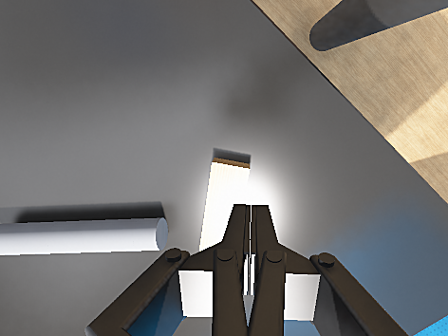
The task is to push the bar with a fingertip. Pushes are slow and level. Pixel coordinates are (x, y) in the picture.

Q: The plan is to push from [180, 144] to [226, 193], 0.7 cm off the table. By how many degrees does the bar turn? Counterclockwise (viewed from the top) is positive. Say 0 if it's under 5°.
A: -26
